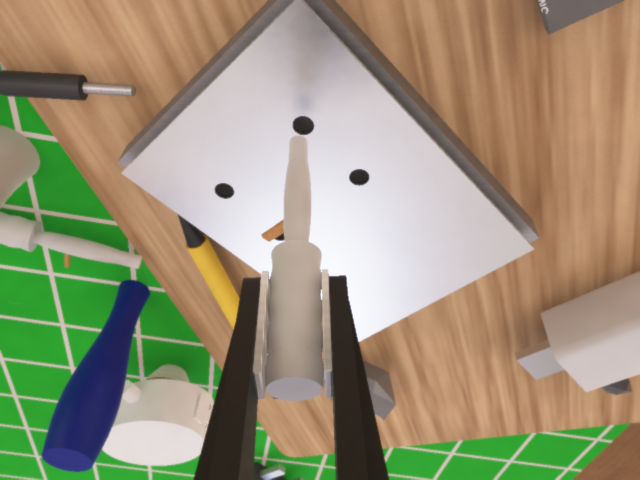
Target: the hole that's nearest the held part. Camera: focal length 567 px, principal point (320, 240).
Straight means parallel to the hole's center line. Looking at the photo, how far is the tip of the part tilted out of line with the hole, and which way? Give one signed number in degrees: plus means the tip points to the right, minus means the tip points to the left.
-5°

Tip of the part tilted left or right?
Left

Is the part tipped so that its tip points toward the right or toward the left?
Its tip points toward the left.

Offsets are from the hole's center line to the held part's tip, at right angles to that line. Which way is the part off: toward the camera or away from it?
Toward the camera, 1.0 mm.

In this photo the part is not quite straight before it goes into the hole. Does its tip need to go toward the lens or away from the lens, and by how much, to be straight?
Away from the lens, 8°

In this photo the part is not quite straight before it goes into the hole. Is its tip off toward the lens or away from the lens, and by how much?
Toward the lens, 8°

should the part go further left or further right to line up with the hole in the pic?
further right

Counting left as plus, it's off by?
0.8 mm

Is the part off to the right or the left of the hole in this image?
The left
